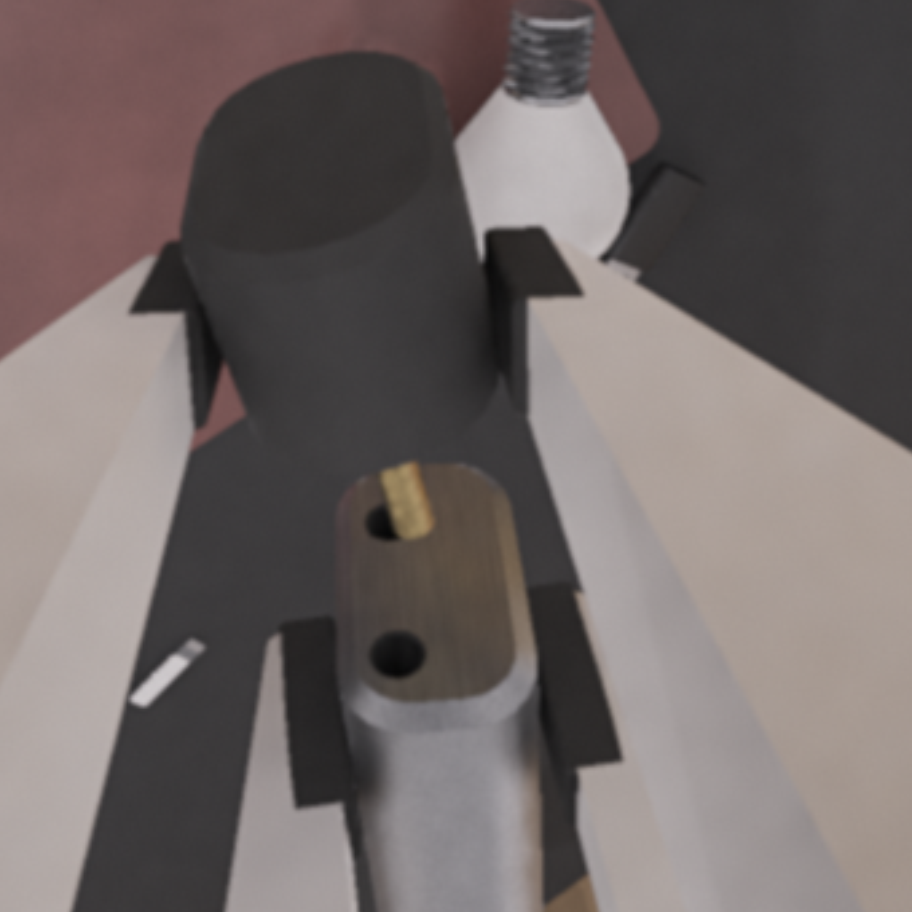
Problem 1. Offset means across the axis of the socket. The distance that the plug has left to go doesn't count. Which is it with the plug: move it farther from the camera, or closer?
Move it closer to the camera, 5.9 mm.
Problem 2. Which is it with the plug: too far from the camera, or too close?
Too far from the camera, 5.9 mm.
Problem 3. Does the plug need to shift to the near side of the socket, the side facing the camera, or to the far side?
near
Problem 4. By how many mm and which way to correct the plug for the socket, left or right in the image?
3.4 mm left
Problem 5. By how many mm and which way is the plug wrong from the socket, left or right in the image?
3.4 mm right
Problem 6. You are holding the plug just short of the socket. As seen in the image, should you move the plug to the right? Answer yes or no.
No
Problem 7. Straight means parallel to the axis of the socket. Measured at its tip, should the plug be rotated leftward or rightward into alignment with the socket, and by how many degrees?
Leftward, 8°
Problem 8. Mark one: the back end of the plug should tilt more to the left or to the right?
right
